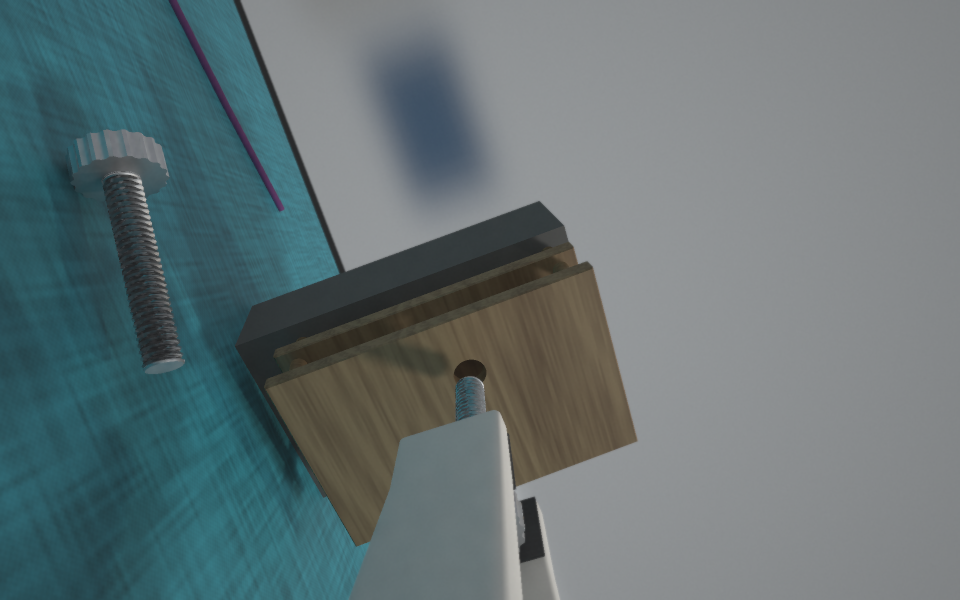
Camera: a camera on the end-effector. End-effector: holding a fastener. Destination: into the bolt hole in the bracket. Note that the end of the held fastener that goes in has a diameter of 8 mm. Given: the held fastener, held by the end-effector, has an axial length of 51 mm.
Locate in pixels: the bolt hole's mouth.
(470,374)
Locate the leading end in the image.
(469,387)
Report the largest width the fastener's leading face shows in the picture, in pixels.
28 px
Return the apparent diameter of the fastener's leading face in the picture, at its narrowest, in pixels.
23 px
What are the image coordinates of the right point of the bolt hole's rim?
(486,369)
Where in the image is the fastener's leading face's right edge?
(483,384)
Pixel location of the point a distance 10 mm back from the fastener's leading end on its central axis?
(470,409)
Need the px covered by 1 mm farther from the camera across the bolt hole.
3.1
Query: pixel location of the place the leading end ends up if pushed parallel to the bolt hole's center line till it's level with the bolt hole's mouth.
(466,375)
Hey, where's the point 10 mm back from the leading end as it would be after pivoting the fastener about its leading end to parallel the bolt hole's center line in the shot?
(475,408)
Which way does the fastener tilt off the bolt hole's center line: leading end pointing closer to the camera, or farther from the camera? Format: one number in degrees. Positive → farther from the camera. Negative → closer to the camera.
-0.8
